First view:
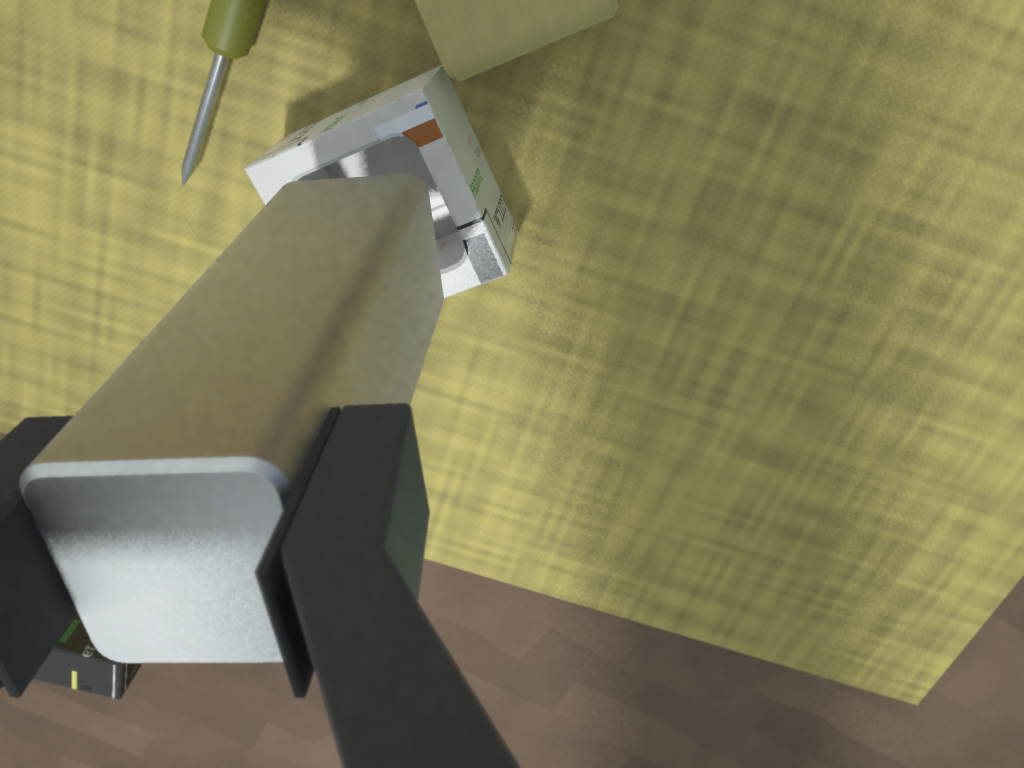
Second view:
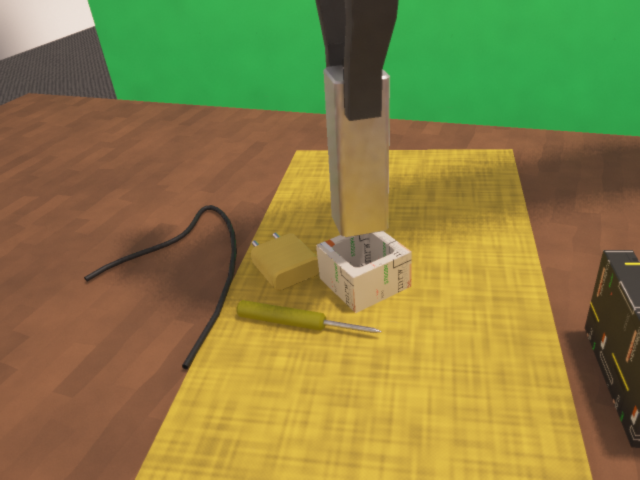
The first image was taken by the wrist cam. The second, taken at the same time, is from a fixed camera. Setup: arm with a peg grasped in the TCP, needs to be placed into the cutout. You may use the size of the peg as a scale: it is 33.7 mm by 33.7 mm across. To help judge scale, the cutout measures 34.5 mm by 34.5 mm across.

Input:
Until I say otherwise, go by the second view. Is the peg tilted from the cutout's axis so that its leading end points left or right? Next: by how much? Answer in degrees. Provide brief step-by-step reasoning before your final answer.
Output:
Leading end at [359, 222]
50 mm back along its center line: [357, 156]
If it were straight, that would be at [355, 157]
The difference has a component of 2.4 px right
At about 1.55 px/mm, that's 2.4 / 1.55 = 1.5 mm
Its tail end leans asin(1.5 / 50) = 2° that way, so its leading end points left
Final answer: Left, 2 deg
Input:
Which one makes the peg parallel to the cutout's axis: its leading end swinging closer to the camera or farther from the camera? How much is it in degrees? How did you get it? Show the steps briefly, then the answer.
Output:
Leading end at [359, 222]
50 mm back along its center line: [357, 156]
If it were straight, that would be at [355, 157]
The difference has a component of 0.5 px farther from the camera
At about 0.68 px/mm, that's 0.5 / 0.68 = 0.7 mm
Its tail end leans asin(0.7 / 50) = 1° that way, so its leading end points closer to the camera
Final answer: Farther, 1 deg
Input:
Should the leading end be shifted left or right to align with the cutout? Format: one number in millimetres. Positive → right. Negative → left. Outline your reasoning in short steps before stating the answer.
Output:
Leading end at [359, 222], cutout at [362, 247]
Gap along the axis ≈ 20.9 mm
Pushed straight in, it lands at [360, 247]
Its miss has a component of 1.9 px left
Scale that way ≈ 1.4 px/mm
Offset = 1.9 / 1.4 = 1.4 mm
Final answer: 1.4
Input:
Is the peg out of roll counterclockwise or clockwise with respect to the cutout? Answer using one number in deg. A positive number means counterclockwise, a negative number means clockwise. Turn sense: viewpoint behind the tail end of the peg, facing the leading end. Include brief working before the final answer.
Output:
Across its leading end, its midline runs from [337, 226] to [380, 219]
Matched to the cutout, that would run from [340, 229] to [377, 215]
So it's rolled about 18° clockwise
Final answer: -18
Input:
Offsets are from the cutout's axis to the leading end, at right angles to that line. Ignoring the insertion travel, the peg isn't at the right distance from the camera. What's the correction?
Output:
Bring it closer to the camera.
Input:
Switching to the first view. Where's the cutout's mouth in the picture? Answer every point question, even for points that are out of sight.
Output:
[378, 222]
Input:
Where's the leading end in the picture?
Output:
[364, 248]
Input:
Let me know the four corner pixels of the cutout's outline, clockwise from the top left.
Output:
[284, 185], [408, 130], [470, 259], [351, 305]
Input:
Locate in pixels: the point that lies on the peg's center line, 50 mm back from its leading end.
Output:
[302, 357]
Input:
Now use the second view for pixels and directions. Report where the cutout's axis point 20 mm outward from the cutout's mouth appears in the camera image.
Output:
[361, 224]
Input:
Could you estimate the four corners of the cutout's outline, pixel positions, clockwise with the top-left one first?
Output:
[329, 245], [368, 229], [396, 250], [356, 268]
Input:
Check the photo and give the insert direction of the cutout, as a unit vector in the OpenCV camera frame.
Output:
[0.09, 0.83, 0.56]
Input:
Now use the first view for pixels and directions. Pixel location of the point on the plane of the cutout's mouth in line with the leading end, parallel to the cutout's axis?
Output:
[383, 218]
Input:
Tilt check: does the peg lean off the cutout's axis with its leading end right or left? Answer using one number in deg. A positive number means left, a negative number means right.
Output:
0
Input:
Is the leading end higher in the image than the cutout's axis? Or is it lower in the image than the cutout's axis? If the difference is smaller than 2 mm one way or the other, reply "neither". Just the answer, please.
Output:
neither
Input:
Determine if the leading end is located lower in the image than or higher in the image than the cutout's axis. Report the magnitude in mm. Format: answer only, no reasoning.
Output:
Higher, 1.2 mm
